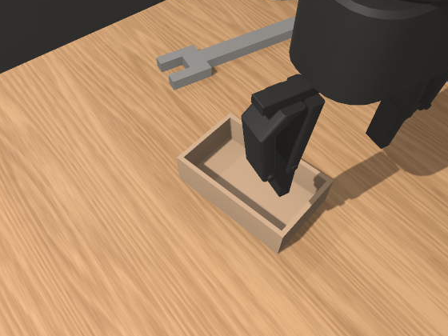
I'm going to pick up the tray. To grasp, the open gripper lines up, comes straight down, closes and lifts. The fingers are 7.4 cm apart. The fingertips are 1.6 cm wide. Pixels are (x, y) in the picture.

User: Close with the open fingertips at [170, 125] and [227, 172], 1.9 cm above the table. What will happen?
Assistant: It's held firmly, and lifts cleanly.
